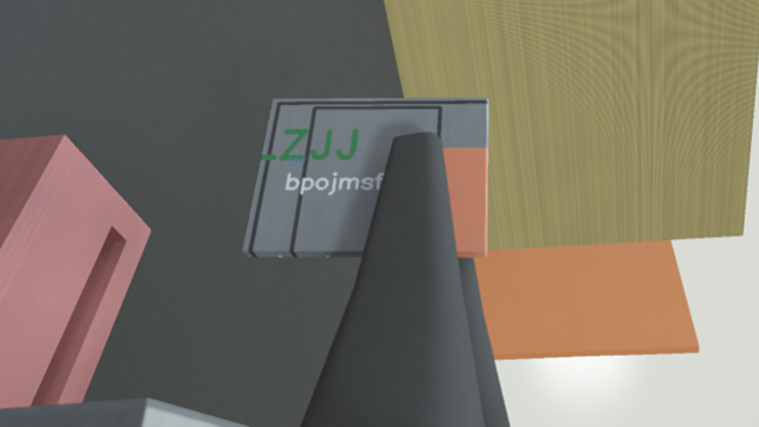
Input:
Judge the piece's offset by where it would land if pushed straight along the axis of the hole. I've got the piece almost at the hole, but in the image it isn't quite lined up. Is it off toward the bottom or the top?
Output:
top
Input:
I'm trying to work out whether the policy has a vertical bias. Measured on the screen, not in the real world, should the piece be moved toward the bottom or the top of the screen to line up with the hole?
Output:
Bottom
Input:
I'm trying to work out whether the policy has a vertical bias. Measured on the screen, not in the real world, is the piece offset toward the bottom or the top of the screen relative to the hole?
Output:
Top
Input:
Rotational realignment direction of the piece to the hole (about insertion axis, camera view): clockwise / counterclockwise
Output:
clockwise
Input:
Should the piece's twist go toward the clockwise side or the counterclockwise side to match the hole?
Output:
clockwise
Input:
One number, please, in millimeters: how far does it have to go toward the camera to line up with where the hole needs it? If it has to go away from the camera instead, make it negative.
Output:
+11.8 mm
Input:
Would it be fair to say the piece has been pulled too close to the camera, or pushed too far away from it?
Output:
pushed
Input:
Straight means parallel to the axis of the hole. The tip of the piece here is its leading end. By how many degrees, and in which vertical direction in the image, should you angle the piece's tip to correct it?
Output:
3.5° down
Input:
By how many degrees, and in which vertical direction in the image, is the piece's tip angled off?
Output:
3.5° up
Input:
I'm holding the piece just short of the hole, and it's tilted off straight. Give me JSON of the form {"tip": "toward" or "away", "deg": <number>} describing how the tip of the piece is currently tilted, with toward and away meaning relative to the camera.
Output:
{"tip": "toward", "deg": 5.6}
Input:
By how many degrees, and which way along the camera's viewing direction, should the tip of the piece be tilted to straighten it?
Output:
5.6° away from the camera
